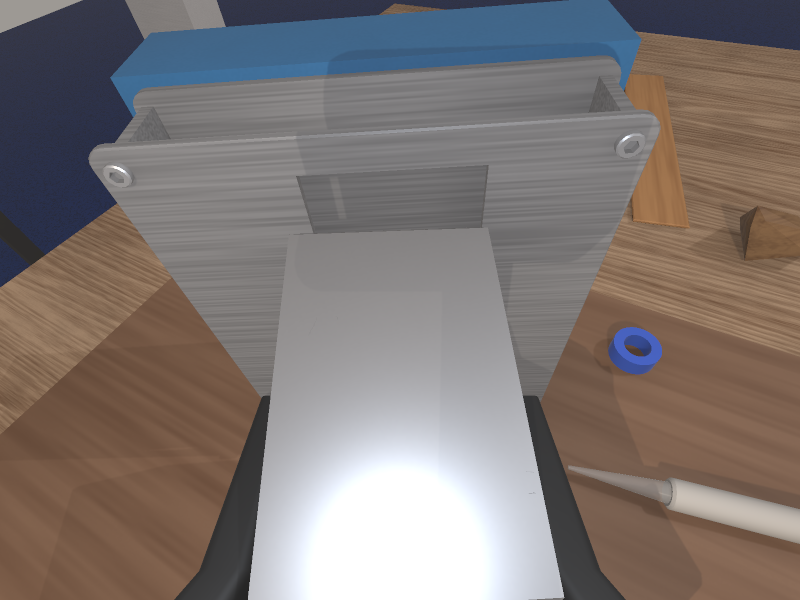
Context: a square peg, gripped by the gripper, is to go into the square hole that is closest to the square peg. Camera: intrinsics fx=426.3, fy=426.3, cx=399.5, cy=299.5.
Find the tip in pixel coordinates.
(390, 281)
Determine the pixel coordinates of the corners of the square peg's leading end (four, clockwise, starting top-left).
(296, 233), (480, 227), (458, 316), (324, 322)
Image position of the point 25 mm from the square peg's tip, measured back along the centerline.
(394, 380)
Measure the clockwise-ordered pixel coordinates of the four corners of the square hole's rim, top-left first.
(295, 176), (488, 164), (475, 289), (332, 295)
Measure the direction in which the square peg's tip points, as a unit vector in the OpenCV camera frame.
[-0.05, -0.85, 0.52]
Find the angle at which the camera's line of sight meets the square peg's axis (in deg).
56.0
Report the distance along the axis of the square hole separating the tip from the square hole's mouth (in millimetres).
8.6
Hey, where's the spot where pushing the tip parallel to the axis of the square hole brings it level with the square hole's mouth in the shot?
(390, 256)
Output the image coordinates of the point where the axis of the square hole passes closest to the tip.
(398, 266)
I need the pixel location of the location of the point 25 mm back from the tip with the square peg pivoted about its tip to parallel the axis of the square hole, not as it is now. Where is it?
(388, 374)
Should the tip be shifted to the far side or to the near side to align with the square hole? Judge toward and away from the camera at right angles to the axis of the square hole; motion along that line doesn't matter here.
Near side
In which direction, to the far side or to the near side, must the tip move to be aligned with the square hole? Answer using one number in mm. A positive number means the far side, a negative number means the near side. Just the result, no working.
-5.4
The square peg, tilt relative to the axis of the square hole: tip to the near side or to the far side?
Near side
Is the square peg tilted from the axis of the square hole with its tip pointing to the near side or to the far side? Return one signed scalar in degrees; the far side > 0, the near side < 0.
-6.6
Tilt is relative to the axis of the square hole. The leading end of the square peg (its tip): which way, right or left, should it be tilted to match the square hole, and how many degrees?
Right, 3.0°
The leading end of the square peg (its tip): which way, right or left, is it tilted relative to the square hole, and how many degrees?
Left, 3.0°
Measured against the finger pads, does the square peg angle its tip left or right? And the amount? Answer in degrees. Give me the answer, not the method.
2.8° left
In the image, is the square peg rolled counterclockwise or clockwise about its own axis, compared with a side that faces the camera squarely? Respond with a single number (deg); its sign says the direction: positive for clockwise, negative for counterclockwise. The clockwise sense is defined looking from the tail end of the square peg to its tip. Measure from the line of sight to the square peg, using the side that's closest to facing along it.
0.5
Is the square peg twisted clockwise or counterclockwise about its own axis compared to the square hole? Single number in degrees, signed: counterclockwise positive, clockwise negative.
-3.9
